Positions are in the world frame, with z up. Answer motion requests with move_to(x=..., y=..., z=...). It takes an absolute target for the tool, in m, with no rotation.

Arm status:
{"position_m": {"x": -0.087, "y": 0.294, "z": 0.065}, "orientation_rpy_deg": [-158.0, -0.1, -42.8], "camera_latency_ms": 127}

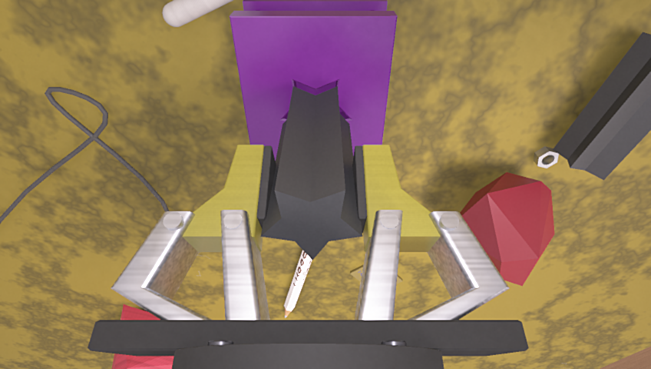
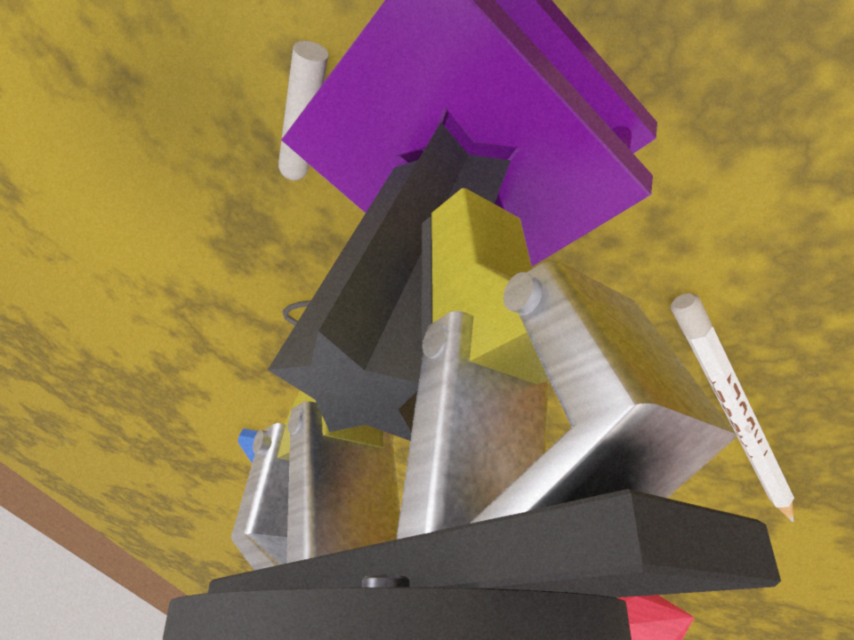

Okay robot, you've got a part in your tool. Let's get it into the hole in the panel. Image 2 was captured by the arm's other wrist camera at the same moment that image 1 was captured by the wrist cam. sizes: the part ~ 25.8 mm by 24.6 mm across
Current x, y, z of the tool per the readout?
{"x": -0.087, "y": 0.294, "z": 0.065}
